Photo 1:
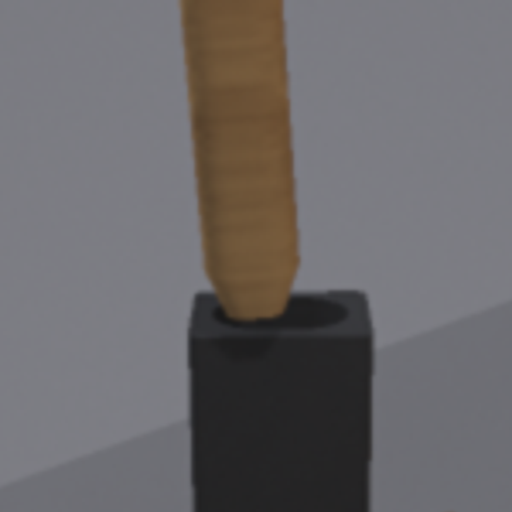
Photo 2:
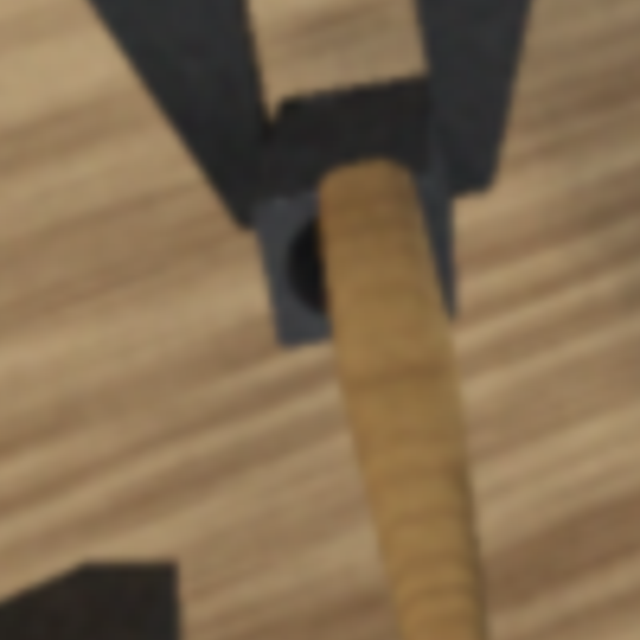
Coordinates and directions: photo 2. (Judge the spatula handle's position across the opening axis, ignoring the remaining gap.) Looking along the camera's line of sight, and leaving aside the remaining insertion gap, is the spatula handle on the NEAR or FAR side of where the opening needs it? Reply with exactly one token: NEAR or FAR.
NEAR

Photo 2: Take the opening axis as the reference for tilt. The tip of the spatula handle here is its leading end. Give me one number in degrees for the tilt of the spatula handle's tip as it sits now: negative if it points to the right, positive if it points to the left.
+3°

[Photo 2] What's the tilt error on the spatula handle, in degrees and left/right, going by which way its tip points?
3° left

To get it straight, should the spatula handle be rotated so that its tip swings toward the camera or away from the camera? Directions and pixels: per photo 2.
Toward the camera

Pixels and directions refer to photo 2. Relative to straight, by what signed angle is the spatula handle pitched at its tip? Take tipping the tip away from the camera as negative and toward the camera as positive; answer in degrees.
-2°

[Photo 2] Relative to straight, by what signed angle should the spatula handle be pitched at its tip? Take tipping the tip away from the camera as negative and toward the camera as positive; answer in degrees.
+2°
